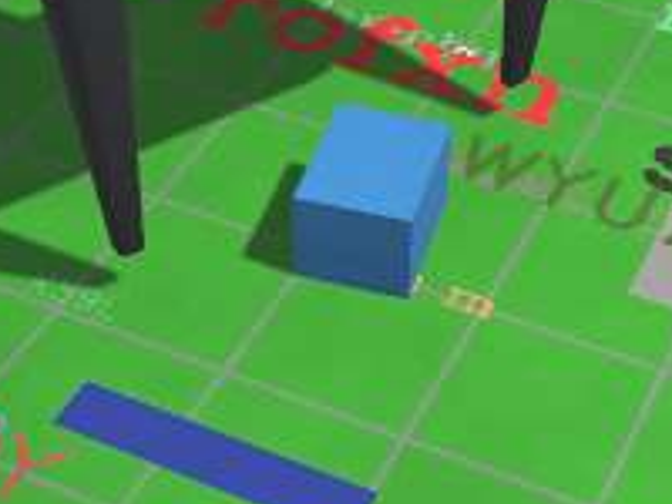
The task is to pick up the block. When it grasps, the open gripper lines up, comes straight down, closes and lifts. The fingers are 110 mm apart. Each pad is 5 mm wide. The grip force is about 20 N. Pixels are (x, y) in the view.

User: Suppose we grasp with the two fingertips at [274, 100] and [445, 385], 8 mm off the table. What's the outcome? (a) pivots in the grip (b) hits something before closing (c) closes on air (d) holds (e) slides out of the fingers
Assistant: e
